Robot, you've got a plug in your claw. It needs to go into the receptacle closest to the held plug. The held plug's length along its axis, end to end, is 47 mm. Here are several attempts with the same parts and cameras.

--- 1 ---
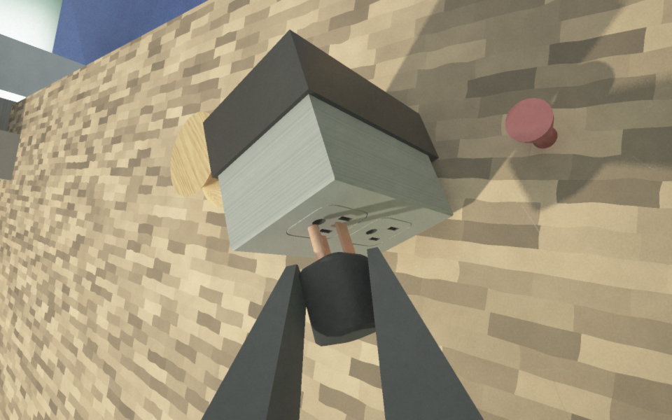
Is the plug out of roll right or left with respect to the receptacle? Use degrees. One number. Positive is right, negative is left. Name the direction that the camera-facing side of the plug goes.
0.3
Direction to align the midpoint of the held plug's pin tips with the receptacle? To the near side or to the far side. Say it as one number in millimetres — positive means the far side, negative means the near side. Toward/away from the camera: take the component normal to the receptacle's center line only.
3.4
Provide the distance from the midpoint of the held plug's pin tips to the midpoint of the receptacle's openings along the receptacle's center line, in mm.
2.5 mm

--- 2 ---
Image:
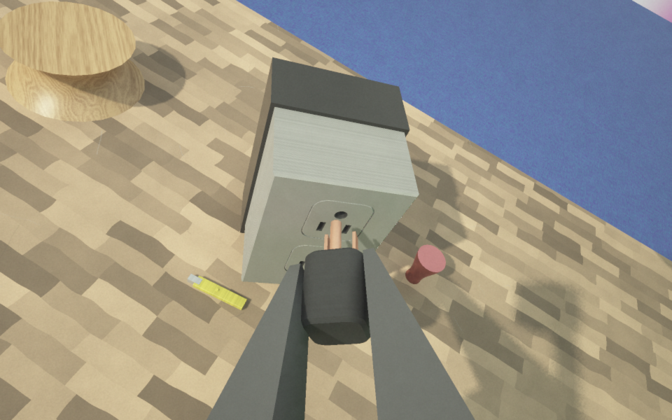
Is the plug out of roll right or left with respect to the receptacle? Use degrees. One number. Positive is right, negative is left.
-30.6
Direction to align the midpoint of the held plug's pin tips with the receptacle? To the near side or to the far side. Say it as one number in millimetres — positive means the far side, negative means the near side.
6.2
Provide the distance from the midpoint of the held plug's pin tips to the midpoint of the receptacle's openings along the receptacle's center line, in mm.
8.3 mm

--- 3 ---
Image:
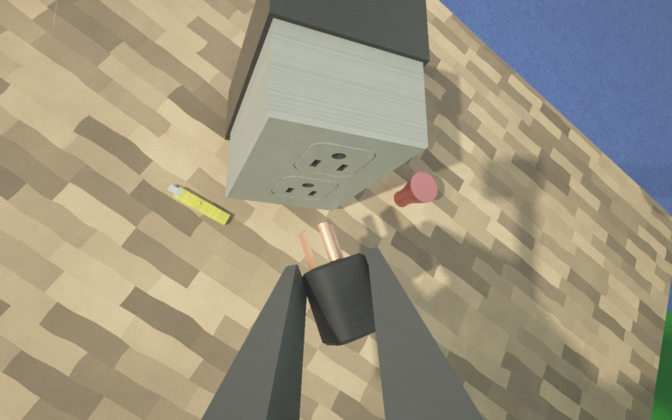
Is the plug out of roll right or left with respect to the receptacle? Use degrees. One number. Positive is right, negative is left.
-3.4
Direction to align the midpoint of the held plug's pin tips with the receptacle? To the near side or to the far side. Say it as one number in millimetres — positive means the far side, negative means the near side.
-6.6
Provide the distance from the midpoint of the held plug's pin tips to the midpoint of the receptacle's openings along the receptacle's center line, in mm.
27.0 mm

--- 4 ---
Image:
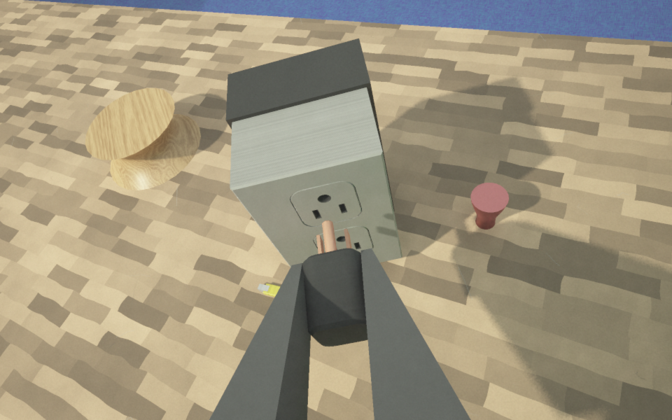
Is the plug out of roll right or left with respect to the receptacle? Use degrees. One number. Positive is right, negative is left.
0.0
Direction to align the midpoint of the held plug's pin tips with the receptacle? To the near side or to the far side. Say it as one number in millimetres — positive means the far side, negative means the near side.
0.0
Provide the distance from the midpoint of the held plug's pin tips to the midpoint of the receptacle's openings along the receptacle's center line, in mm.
12.8 mm

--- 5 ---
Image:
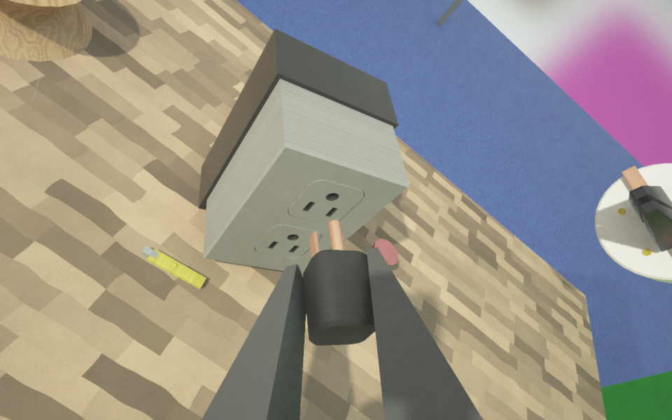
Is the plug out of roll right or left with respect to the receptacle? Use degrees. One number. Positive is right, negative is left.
-14.7
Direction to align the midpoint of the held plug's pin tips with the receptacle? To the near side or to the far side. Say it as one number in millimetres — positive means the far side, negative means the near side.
3.2
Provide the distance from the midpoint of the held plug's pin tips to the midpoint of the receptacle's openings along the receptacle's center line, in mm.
16.3 mm
